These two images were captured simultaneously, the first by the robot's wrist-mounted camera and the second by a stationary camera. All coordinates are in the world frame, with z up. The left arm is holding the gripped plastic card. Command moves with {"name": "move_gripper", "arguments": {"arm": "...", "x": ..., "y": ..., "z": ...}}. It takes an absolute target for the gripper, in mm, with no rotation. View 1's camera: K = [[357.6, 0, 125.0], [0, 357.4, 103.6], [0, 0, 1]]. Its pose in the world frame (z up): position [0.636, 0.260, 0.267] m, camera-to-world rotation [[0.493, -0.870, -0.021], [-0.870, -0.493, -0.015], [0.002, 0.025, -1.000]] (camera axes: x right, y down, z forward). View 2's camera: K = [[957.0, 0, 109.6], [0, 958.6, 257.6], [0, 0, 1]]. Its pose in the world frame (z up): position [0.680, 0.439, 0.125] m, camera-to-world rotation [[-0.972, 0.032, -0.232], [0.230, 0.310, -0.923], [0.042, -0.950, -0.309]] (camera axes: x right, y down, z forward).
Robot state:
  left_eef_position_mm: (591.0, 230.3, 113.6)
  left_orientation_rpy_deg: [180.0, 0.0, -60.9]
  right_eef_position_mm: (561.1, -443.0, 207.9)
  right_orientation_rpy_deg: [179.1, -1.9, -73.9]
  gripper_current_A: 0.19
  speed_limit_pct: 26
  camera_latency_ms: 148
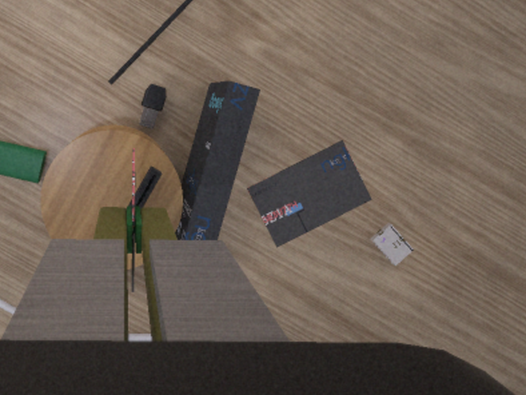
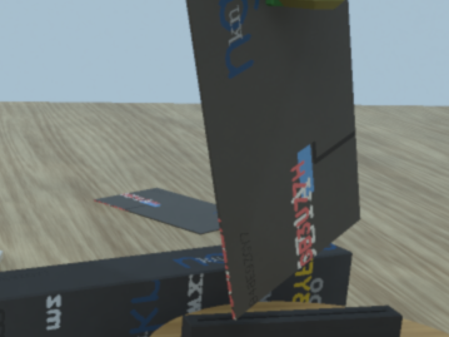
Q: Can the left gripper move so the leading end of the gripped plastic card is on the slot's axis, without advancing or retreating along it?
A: {"name": "move_gripper", "arguments": {"arm": "left", "x": 591.0, "y": 229.9, "z": 113.6}}
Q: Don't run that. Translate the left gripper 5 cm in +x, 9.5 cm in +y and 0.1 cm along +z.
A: {"name": "move_gripper", "arguments": {"arm": "left", "x": 641.0, "y": 325.3, "z": 114.6}}
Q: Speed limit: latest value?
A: 26%
